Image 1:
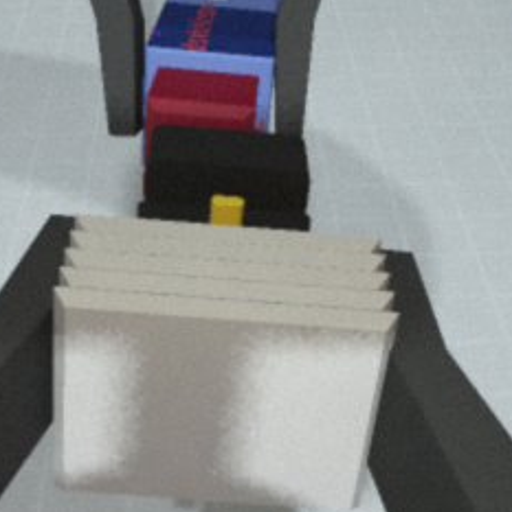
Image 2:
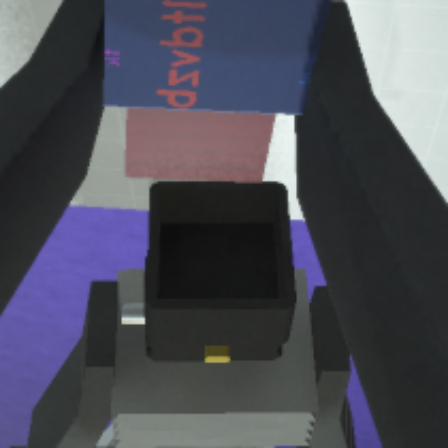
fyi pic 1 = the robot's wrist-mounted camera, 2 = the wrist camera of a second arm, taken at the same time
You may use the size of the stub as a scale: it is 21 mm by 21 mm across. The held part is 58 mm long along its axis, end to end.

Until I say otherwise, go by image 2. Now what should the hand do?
Swing the held part's tail end 3° left, pivoting on its leading end. Shift the held part 7 mm left and 3 mm farther from the camera. Then push it straight on.
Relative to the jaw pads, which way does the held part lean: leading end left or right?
Left
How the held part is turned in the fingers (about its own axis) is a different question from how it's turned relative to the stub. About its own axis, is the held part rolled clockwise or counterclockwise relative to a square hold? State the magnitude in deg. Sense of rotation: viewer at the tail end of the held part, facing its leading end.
0°
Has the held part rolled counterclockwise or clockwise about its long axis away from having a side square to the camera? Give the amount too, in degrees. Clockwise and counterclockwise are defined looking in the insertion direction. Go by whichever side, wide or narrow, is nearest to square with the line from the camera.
5° clockwise
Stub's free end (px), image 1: (196, 156)
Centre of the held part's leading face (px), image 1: (223, 196)
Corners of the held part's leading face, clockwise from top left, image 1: (152, 122), (307, 134), (289, 265), (145, 254)
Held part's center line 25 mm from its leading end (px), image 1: (221, 273)
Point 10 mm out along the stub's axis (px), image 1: (191, 178)
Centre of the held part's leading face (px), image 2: (220, 241)
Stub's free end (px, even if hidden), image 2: (192, 133)
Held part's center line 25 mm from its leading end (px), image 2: (215, 307)
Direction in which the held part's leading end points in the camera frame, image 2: [0.03, -0.68, -0.73]
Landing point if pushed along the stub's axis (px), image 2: (234, 156)
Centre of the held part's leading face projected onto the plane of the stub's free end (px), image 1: (232, 139)
